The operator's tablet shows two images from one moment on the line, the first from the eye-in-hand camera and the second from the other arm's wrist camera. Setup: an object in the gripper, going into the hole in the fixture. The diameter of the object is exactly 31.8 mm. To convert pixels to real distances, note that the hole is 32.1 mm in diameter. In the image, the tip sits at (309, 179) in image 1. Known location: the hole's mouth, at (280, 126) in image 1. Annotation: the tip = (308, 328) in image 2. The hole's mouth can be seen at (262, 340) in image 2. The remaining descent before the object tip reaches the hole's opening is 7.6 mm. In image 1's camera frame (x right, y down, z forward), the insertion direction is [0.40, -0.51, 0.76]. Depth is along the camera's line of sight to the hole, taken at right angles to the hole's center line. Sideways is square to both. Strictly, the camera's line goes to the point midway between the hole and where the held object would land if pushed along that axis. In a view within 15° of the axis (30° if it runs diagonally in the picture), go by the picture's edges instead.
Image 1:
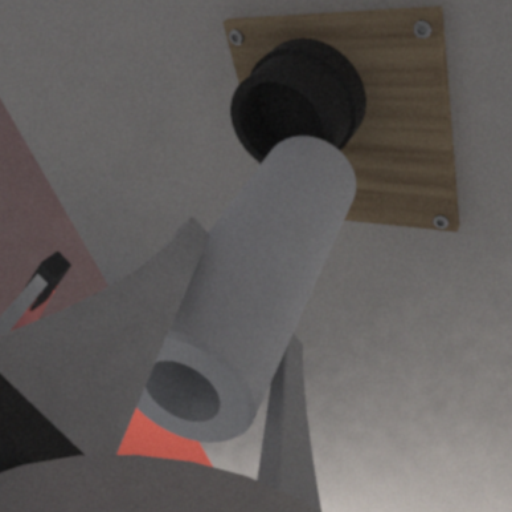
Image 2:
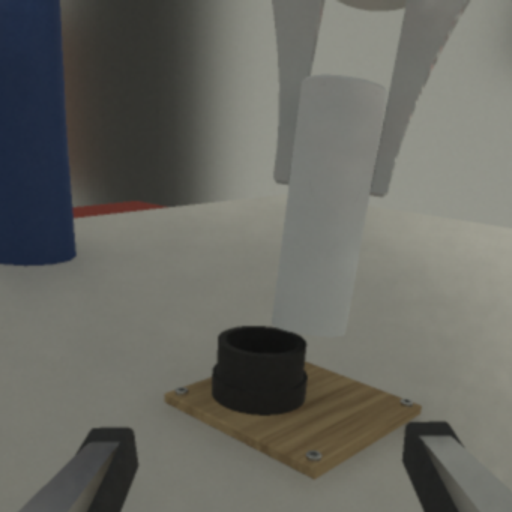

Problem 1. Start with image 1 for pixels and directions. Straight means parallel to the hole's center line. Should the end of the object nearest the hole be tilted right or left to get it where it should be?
right

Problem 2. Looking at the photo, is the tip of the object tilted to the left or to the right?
To the left.

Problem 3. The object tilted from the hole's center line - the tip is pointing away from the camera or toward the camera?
Away

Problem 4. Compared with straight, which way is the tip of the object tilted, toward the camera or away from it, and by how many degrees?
Away from the camera, 8°

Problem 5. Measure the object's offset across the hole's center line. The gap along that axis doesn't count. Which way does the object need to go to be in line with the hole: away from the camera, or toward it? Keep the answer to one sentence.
It needs to go toward the camera.
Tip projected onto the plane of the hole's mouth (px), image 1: (318, 168)
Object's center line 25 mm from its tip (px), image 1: (284, 220)
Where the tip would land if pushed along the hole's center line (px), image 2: (306, 344)
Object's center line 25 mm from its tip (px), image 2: (317, 267)

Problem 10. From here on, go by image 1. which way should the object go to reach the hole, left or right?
left

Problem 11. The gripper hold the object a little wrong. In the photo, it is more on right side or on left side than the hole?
Right side
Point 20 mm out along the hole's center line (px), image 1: (251, 155)
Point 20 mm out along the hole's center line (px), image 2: (265, 294)
